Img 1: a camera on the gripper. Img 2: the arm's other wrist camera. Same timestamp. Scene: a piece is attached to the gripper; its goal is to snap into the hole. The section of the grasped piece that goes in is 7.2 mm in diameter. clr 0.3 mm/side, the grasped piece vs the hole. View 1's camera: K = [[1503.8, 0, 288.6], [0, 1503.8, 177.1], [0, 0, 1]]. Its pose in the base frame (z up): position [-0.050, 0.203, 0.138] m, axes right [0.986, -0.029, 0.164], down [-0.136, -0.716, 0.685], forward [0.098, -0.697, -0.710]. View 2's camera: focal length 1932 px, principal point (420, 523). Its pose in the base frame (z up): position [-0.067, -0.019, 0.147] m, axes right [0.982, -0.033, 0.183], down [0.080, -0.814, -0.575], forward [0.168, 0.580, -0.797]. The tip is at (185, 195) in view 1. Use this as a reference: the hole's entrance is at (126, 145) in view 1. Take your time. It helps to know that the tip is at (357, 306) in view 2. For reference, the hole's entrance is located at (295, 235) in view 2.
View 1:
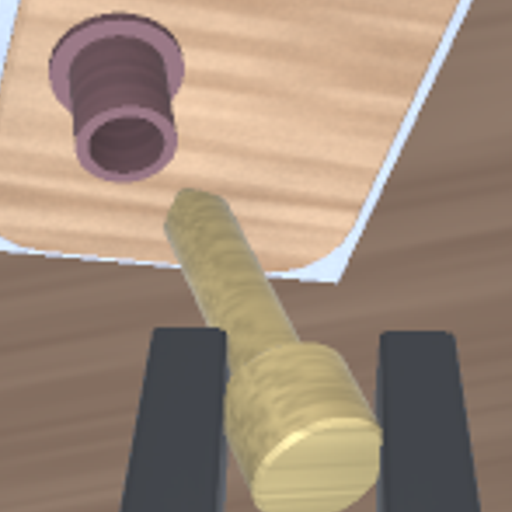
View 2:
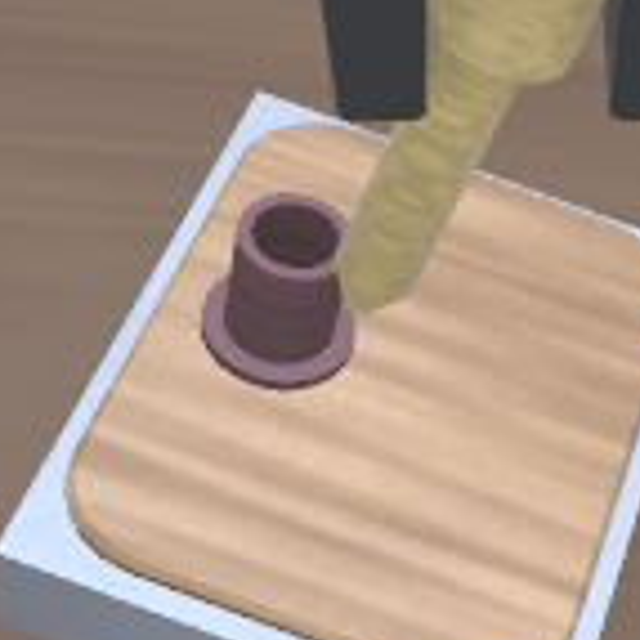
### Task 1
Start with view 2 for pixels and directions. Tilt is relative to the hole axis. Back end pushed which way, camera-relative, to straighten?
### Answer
Toward the camera.
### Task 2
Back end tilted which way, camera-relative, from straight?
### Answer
Away from the camera.
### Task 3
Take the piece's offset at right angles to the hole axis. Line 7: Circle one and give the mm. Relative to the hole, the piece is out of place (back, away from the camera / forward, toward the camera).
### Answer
Forward, toward the camera, 7 mm
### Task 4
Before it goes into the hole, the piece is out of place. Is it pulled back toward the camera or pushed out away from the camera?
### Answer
Pulled back
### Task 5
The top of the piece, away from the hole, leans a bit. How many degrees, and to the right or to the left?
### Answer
10° to the right
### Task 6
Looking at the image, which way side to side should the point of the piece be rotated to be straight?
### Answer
Right
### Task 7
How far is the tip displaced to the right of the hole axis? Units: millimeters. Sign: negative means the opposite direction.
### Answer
6
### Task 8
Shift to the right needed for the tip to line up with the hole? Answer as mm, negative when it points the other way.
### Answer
-6
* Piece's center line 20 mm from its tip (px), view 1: (247, 321)
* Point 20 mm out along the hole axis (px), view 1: (145, 292)
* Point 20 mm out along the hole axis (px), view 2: (329, 59)
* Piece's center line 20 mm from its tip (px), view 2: (444, 128)
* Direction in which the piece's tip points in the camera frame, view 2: [-0.36, 0.61, 0.70]
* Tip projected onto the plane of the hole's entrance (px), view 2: (356, 308)
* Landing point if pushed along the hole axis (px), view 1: (184, 193)
